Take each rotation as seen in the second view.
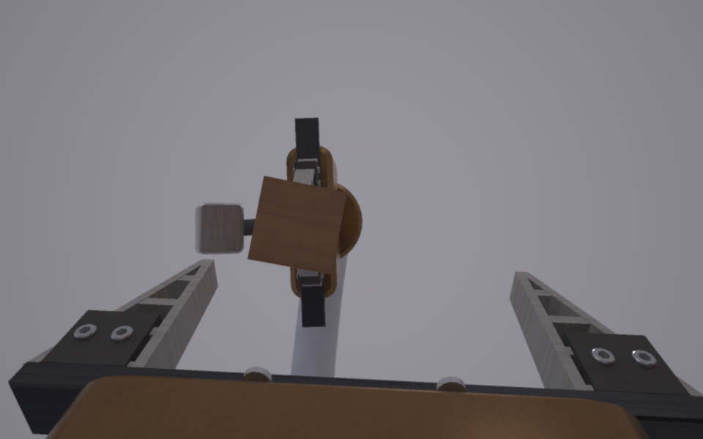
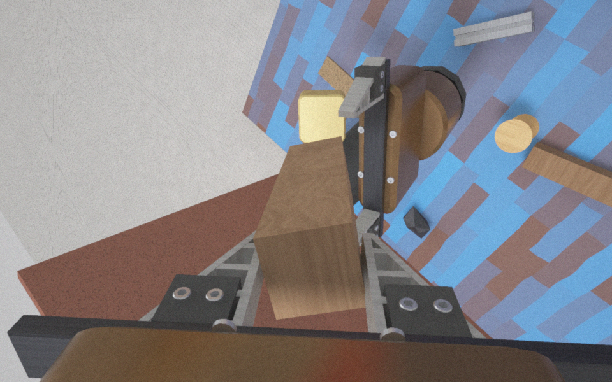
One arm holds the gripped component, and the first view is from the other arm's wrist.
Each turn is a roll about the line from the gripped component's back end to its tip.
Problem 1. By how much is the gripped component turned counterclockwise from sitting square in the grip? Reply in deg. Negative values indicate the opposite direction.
13
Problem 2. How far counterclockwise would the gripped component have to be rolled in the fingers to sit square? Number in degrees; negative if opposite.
-13
